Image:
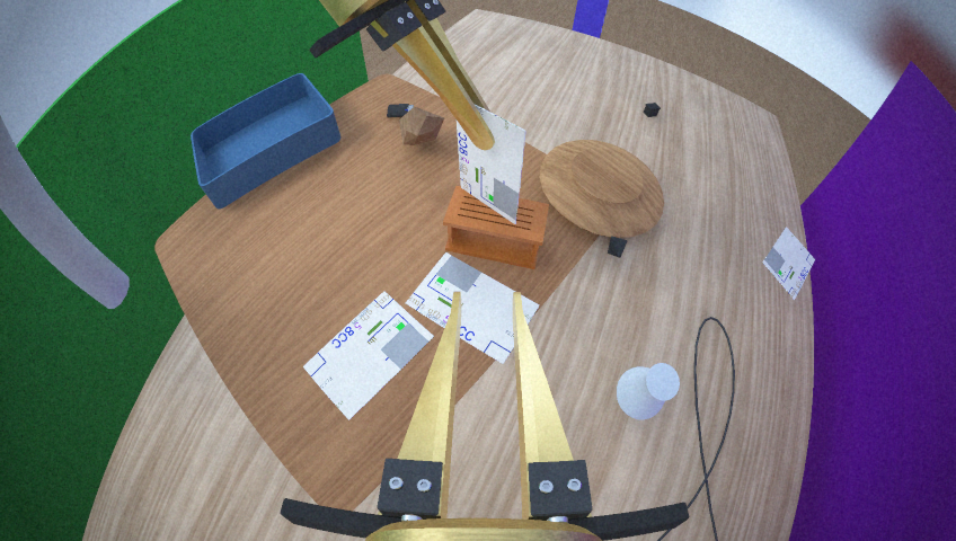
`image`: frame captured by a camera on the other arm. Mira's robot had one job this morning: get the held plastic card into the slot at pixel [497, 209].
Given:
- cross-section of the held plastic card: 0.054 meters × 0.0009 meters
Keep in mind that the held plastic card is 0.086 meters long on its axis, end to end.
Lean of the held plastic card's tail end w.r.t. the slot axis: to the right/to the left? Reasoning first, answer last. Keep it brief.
Tip at [487, 205]
50 mm back along its center line: [487, 156]
If it were straight, that would be at [491, 156]
The difference has a component of 3.2 px to the left
At about 1.55 px/mm, that's 3.2 / 1.55 = 2.1 mm
Its tail end leans asin(2.1 / 50) = 2° that way, so its tip points to the right
Answer: left
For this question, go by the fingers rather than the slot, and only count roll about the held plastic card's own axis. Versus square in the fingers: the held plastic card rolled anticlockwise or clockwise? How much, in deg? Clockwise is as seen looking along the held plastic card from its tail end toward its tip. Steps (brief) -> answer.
Across its tip, its midline runs from [462, 188] to [514, 223]
Square in the fingers, that would run from [457, 193] to [518, 218]
So it's rolled about 14° clockwise
Answer: 14° clockwise
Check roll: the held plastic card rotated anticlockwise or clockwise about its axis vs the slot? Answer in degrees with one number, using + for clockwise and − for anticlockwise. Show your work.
Across its tip, its midline runs from [462, 188] to [514, 223]
Matched to the slot, that would run from [454, 199] to [521, 211]
So it's rolled about 29° clockwise
Answer: 29
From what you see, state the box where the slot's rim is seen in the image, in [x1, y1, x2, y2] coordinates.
[462, 202, 531, 217]
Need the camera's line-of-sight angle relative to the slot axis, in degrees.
39
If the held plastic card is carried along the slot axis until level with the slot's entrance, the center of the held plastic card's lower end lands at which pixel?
[487, 206]
